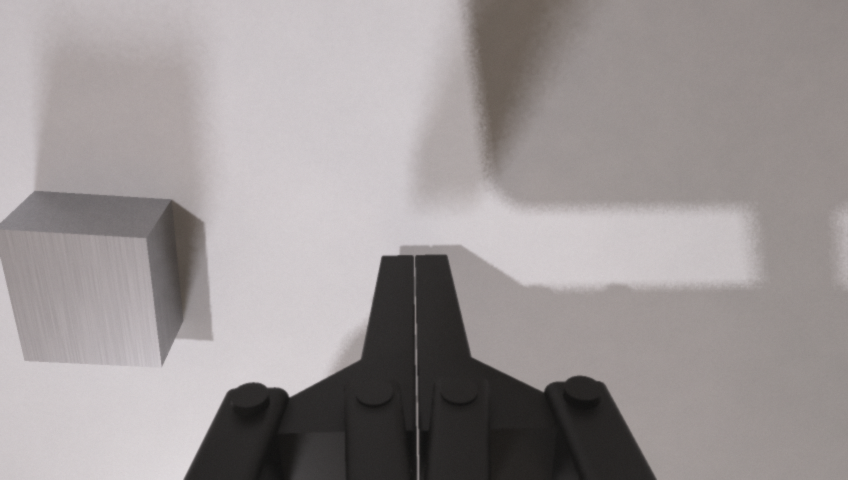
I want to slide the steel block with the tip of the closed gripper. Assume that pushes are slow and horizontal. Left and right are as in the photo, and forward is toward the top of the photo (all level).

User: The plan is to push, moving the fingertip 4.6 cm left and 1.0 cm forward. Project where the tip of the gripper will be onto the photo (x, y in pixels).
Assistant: [136, 229]

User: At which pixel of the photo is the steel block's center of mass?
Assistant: [98, 279]

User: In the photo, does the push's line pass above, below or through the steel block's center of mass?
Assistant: Above it

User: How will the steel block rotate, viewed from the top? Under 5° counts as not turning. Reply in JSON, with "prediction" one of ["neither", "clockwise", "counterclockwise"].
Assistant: {"prediction": "counterclockwise"}

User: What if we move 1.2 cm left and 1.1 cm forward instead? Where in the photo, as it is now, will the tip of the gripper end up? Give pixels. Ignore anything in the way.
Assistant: [340, 223]

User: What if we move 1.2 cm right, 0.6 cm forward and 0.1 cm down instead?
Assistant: [484, 247]
